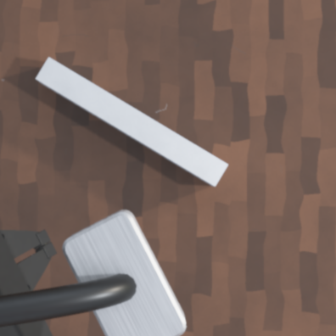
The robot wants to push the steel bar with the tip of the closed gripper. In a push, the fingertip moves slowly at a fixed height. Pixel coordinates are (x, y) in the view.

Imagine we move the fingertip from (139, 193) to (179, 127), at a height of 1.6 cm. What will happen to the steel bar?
It slides, and turns counterclockwise by about 20° (seen from above).
